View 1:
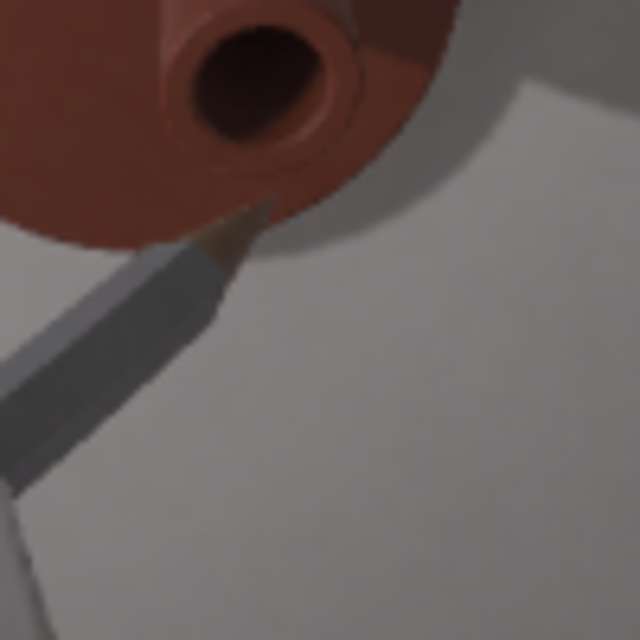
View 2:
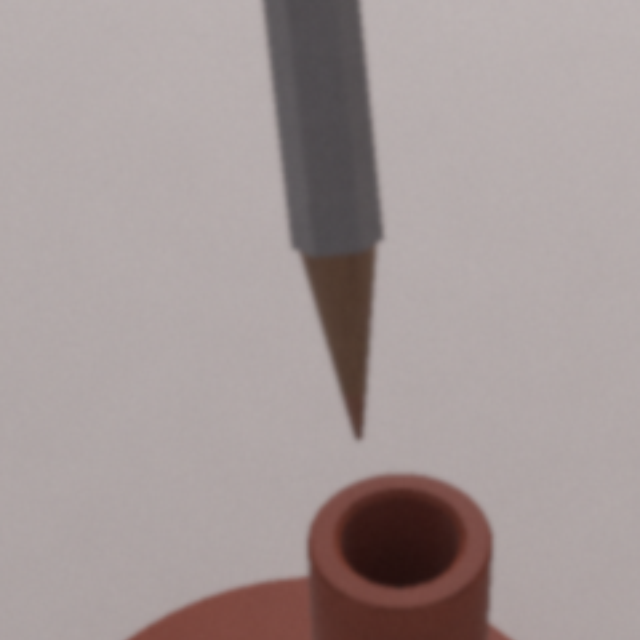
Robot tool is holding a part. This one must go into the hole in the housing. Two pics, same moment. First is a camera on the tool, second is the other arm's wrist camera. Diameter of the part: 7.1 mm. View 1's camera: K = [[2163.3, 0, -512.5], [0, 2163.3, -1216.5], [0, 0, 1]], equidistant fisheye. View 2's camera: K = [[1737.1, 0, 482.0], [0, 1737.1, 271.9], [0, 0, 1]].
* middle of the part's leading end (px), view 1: (273, 198)
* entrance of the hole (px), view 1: (261, 88)
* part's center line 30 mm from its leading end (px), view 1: (79, 370)
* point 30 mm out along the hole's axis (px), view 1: (274, 252)
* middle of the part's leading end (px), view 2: (359, 439)
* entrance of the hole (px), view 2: (400, 537)
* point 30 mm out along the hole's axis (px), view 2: (401, 260)
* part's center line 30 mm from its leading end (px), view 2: (317, 58)
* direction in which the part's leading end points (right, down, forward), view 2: [0.08, 0.96, 0.28]
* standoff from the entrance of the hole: 13.3 mm
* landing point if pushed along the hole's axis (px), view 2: (361, 552)
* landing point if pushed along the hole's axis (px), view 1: (268, 129)
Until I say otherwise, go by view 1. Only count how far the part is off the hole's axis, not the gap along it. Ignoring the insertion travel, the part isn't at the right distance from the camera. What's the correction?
Bring it closer to the camera.
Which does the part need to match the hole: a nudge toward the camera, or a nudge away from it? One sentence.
It needs a nudge toward the camera.
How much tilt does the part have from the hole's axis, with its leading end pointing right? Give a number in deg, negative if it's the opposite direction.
24
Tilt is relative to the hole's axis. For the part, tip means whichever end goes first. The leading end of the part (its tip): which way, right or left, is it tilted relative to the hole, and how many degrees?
Right, 24°
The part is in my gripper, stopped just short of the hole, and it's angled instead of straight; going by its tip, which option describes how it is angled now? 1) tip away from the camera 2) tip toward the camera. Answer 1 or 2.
1
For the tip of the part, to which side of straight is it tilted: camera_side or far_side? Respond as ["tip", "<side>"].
["tip", "far_side"]
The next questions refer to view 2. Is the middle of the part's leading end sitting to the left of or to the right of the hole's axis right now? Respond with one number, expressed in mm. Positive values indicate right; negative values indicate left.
-3.3
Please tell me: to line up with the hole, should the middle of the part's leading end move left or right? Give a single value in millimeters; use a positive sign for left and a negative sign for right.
-3.3
